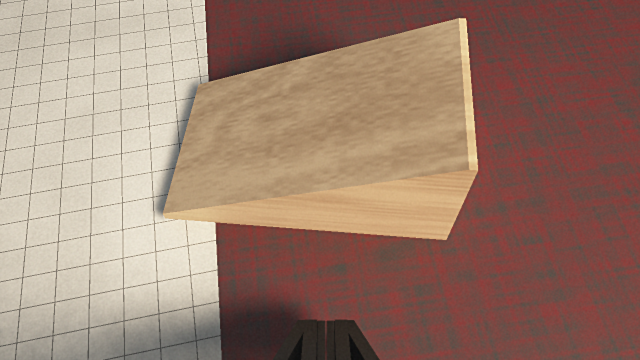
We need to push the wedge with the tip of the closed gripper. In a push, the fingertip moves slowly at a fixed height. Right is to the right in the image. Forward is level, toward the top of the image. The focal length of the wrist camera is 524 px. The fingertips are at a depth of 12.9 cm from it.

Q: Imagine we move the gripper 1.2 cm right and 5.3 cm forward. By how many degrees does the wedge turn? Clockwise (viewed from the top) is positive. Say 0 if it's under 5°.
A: -7
